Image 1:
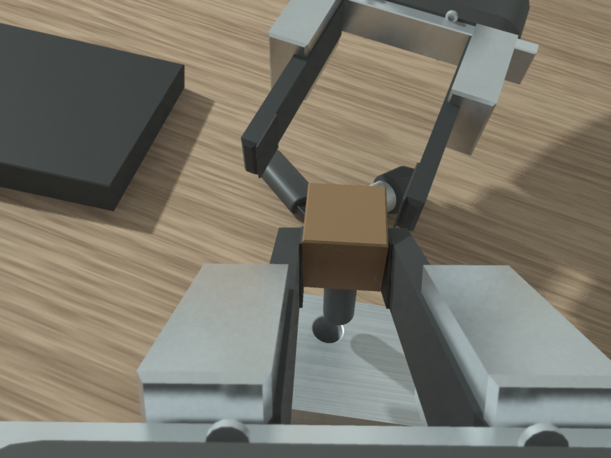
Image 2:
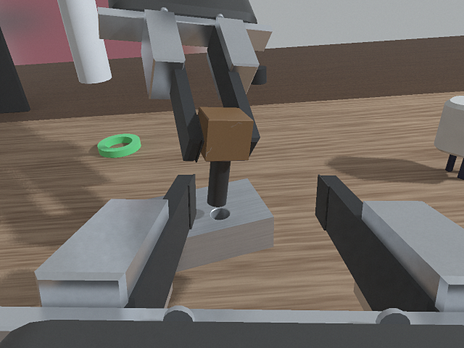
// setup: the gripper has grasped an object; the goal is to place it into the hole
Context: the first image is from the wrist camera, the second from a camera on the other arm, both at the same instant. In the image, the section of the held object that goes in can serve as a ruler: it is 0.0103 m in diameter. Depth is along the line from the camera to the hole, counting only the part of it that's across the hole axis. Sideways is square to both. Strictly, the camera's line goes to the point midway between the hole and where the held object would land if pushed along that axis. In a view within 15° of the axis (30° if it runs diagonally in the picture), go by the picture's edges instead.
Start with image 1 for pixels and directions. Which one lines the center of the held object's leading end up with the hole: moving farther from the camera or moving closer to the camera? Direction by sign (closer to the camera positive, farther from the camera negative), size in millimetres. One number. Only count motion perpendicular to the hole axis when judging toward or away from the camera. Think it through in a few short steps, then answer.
Image 1: tip at (338, 311), hole at (327, 328)
Image 2: tip at (216, 202), hole at (220, 213)
Let g be the gap along the axis, d the offset away from image 1's camera, and s the offset to the right in image 1
s ≈ 1.2 mm
In image 1 it looks 6.5 mm out along the axis: 0.56 g + 0.83 d - 0.01 s = 6.5
In image 2 it looks 6.1 mm out along the axis: 0.8 g - 0.6 d + 0.04 s = 6.1
Solving: g = 8.9 mm, d = 1.8 mm
Final answer: 1.8

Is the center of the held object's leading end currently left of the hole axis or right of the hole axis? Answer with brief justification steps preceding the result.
Tip at (338, 311), hole at (327, 328)
Gap along the axis ≈ 9.0 mm
Pushed straight in, it lands at (332, 326)
Its miss has a component of 3.6 px right
Scale that way ≈ 2.95 px/mm
Offset = 3.6 / 2.95 = 1.2 mm
Final answer: right

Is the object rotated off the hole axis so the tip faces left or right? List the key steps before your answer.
Tip at (338, 311)
30 mm back along its center line: (342, 255)
If it were straight, that would be at (361, 254)
The difference has a component of 16.6 px left
At about 3.51 px/mm, that's 16.6 / 3.51 = 4.7 mm
Its top leans asin(4.7 / 30) = 9° that way, so its tip points right
Final answer: right

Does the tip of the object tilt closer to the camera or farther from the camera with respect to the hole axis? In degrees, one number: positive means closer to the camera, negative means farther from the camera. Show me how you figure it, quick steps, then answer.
Tip at (338, 311)
30 mm back along its center line: (342, 255)
If it were straight, that would be at (361, 254)
The difference has a component of 7.0 px closer to the camera
At about 2.58 px/mm, that's 7.0 / 2.58 = 2.7 mm
Its top leans asin(2.7 / 30) = 5° that way, so its tip points farther from the camera
Final answer: -5
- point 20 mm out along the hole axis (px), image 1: (340, 295)
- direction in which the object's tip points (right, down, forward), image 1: [0.01, 0.66, 0.75]
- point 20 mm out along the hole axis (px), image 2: (217, 182)
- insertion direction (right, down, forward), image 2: [0.06, 0.86, 0.51]
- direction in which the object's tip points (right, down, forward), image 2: [-0.10, 0.90, 0.43]
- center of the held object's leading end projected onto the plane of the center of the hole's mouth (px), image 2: (217, 215)
